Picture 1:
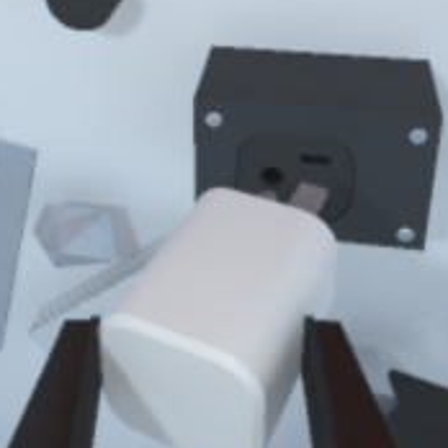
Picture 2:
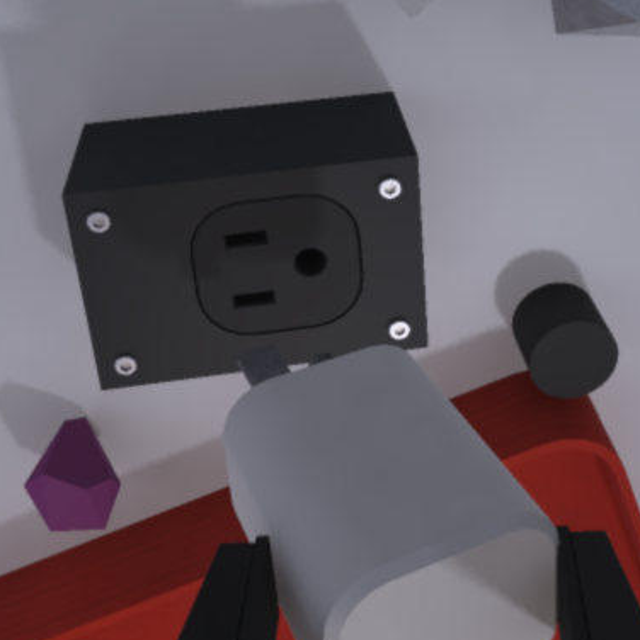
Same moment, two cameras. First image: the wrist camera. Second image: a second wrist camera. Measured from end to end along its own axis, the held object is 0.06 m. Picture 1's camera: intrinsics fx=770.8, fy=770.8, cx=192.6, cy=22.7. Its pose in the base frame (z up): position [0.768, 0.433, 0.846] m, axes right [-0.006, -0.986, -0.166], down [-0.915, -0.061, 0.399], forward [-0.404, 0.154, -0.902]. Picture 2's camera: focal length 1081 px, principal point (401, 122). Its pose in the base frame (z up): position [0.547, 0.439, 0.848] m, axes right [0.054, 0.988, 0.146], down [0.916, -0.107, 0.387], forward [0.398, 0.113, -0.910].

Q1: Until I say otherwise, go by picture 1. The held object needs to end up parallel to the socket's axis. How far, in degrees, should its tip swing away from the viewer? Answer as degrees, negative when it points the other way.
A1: 1
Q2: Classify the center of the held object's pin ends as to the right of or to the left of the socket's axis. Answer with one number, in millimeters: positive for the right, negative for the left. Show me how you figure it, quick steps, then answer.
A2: Tip at (292, 204), socket at (294, 178)
Gap along the axis ≈ 21.7 mm
Pushed straight in, it lands at (296, 153)
Its miss has a component of 0.3 px to the right
Scale that way ≈ 3.86 px/mm
Offset = 0.3 / 3.86 = 0.1 mm
Answer: 0.1
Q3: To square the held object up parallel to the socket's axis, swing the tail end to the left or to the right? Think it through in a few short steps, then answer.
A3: Tip at (292, 204)
50 mm back along its center line: (198, 358)
If it were straight, that would be at (278, 378)
The difference has a component of 81.9 px to the left
At about 5.63 px/mm, that's 81.9 / 5.63 = 14.5 mm
Its tail end leans asin(14.5 / 50) = 17° that way, so its tip points to the right
Answer: Right
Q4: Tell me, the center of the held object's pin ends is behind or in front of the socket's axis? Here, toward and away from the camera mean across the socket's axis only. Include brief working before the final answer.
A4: Picture 1: tip at (292, 204), socket at (294, 178)
Picture 2: tip at (287, 373), socket at (278, 266)
Let g be the gap along the axis, d the offset away from picture 1's camera, and s the offset to the right in picture 1
s ≈ 0.1 mm
In picture 1 it looks 5.9 mm out along the axis: 0.57 g + 0.82 d = 5.9
In picture 2 it looks 17.9 mm out along the axis: 0.51 g - 0.86 d + 0.01 s = 17.9
Solving: g = 21.7 mm, d = -7.9 mm
Answer: In front
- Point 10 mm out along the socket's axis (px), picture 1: (292, 201)
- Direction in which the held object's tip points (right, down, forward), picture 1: [0.45, -0.37, 0.82]
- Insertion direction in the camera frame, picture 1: [0.17, -0.40, 0.90]
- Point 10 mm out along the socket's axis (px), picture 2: (280, 295)
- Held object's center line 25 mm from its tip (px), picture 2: (344, 463)
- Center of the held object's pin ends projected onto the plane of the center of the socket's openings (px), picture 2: (281, 303)
